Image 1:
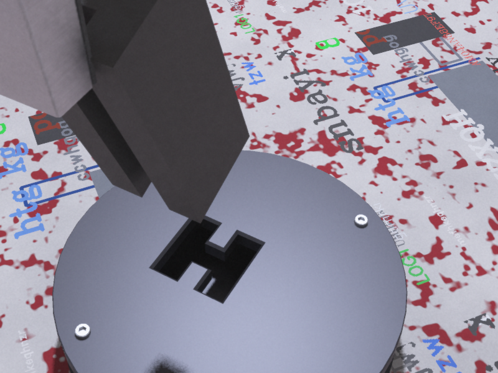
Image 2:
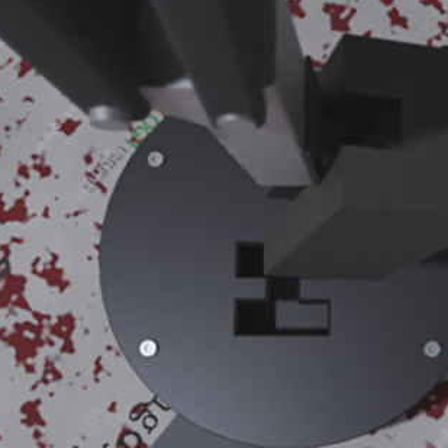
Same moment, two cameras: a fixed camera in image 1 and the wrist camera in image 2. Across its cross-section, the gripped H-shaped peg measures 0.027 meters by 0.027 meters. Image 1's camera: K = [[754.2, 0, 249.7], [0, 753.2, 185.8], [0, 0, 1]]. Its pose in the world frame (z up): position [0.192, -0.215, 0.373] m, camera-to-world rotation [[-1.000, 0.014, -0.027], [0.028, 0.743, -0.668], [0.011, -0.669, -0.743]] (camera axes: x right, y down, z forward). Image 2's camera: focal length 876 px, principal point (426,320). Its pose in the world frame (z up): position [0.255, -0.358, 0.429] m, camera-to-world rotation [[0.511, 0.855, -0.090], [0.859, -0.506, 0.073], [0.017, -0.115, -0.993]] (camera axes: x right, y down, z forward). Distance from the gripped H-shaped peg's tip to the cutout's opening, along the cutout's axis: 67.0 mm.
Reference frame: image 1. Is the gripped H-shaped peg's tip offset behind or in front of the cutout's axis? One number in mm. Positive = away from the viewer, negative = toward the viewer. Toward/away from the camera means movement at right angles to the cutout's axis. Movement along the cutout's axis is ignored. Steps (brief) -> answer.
Tip at (181,160), cutout at (208,254)
Gap along the axis ≈ 67.0 mm
Pushed straight in, it lands at (192,302)
Its miss has a component of 46.0 px toward the viewer
Scale that way ≈ 2.45 px/mm
Offset = 46.0 / 2.45 = 18.8 mm
=> -18.8
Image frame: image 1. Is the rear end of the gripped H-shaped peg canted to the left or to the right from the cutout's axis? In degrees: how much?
Left, 11°
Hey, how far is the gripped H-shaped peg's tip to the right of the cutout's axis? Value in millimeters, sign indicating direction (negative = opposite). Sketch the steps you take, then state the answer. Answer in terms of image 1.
Tip at (181,160), cutout at (208,254)
Gap along the axis ≈ 67.0 mm
Pushed straight in, it lands at (192,302)
Its miss has a component of 18.3 px to the left
Scale that way ≈ 2.98 px/mm
Offset = 18.3 / 2.98 = 6.1 mm
=> -6.1
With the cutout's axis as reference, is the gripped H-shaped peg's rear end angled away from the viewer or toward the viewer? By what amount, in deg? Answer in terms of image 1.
Toward, 16°
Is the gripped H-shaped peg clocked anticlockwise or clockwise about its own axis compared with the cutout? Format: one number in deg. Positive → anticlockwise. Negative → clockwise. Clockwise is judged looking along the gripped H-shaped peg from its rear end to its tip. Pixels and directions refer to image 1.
0
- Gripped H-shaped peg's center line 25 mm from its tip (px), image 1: (155,111)
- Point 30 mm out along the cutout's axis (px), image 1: (205,197)
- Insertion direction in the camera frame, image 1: [-0.01, 0.67, 0.74]
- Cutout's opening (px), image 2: (282,288)
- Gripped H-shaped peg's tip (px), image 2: (323,220)
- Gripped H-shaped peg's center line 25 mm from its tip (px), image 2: (351,194)
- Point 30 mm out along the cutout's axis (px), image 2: (266,271)
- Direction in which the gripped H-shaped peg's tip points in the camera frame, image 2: [-0.34, 0.10, 0.93]
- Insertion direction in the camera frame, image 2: [-0.02, 0.11, 0.99]
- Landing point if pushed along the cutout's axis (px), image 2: (345,270)
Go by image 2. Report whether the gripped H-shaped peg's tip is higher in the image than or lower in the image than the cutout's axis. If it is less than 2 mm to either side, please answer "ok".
Higher
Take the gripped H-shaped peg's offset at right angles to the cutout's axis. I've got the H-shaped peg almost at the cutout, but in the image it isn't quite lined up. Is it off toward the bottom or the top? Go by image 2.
top
